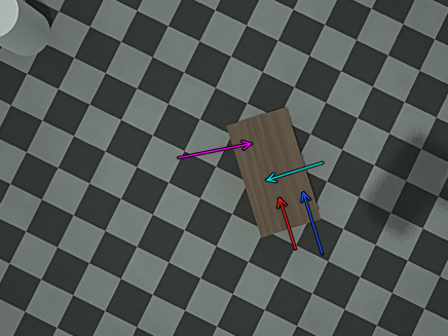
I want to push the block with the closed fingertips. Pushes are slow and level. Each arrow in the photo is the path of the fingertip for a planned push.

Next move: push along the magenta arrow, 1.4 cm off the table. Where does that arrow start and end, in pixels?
From [178, 157] to [250, 143]

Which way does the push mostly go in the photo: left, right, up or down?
right

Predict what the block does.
It slides, and turns clockwise by about 25° (seen from above).
